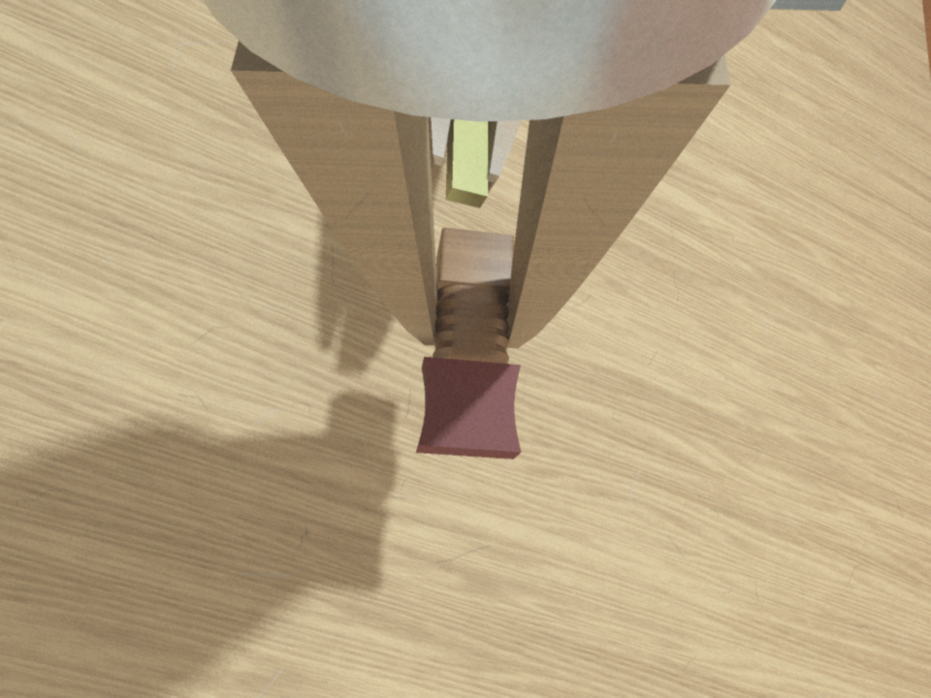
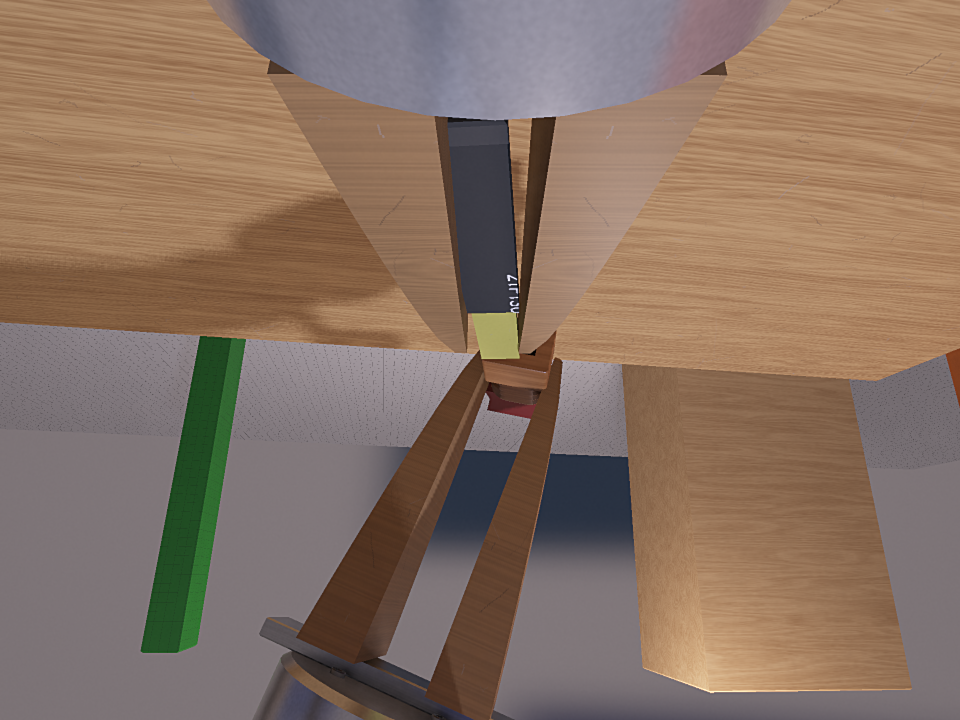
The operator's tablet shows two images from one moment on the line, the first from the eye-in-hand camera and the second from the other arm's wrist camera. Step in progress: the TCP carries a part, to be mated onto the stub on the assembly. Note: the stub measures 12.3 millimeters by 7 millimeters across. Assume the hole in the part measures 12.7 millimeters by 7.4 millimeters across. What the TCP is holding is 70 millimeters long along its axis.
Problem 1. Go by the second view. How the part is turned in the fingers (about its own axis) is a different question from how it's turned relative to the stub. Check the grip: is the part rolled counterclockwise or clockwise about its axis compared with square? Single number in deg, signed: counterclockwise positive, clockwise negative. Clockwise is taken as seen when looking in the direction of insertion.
-8

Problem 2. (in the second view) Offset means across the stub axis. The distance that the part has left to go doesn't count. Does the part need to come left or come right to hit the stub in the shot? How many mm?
Left, 6.5 mm

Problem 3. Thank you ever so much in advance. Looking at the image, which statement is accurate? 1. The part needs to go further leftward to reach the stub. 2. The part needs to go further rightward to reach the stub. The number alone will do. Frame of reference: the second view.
1

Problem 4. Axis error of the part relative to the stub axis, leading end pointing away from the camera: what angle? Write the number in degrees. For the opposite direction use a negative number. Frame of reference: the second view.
0

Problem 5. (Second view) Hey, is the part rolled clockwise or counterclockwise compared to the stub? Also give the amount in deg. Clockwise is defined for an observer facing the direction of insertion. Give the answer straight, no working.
counterclockwise, 12°

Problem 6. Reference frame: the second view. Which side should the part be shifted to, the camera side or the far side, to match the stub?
The camera side, 7.1 mm.

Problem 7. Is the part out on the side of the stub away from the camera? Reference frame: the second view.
Yes

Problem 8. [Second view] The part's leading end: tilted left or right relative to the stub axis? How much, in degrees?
right, 1°
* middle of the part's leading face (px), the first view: [474, 246]
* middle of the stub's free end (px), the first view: [466, 198]
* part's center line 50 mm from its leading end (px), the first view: [469, 386]
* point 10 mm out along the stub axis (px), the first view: [466, 223]
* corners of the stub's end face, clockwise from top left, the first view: [452, 187], [487, 196], [480, 208], [445, 200]
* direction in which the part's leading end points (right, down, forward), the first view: [0.03, -0.92, 0.40]
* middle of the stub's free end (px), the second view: [500, 349]
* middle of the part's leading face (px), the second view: [519, 343]
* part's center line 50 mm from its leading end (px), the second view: [520, 391]
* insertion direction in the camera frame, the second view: [-0.09, -0.39, -0.91]
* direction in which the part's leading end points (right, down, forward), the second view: [-0.06, -0.39, -0.92]
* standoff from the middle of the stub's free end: 12.6 mm
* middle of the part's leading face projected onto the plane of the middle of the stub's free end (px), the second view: [518, 327]
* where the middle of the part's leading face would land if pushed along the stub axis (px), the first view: [474, 215]

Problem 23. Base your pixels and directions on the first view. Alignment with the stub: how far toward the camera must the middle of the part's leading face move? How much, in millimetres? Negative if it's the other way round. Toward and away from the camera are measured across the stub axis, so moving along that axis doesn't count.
+9.2

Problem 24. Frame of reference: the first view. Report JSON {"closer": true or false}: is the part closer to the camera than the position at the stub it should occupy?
{"closer": false}
